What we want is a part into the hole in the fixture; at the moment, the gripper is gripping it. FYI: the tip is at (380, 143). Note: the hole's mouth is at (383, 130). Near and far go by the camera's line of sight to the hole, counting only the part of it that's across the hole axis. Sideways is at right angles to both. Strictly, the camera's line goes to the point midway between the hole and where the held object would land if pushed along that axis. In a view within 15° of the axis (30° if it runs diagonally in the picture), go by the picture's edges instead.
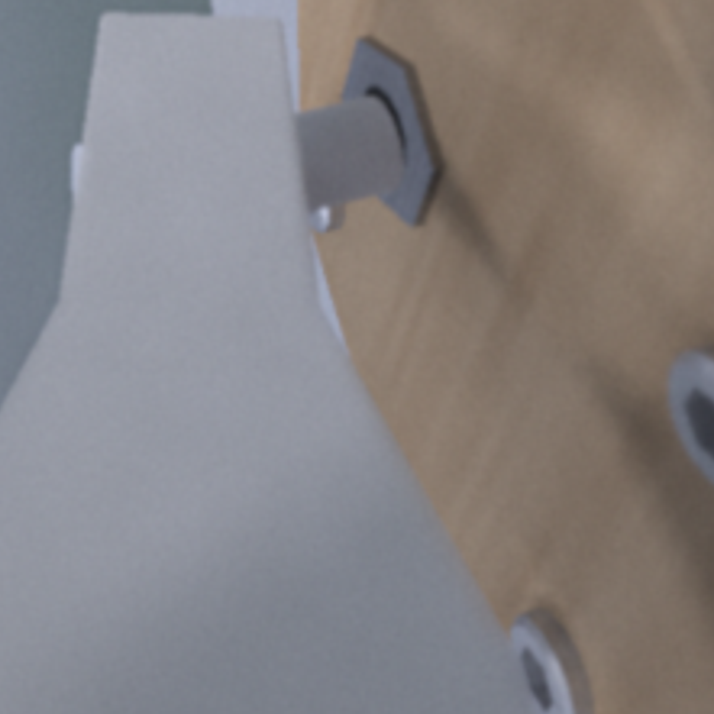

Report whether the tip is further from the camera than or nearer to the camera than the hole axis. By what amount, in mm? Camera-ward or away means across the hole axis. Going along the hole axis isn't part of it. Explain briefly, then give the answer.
Tip at (380, 143), hole at (383, 130)
Gap along the axis ≈ 3.1 mm
Pushed straight in, it lands at (418, 133)
Its miss has a component of 32.9 px nearer to the camera
Scale that way ≈ 5.8 px/mm
Offset = 32.9 / 5.8 = 5.7 mm
So: 5.7 mm nearer

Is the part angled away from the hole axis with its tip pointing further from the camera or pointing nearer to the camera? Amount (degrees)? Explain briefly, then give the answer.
If it were straight, the part would be seen about 66° from end-on
It's seen about 66° from end-on
Its tail end leans 66 - 66 = 0°
So: 0 deg

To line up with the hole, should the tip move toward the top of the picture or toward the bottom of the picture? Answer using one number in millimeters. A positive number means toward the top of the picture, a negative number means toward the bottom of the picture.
0.8

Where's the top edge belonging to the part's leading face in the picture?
(367, 96)

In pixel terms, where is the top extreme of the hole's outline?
(371, 85)

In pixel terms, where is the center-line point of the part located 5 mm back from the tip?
(316, 158)
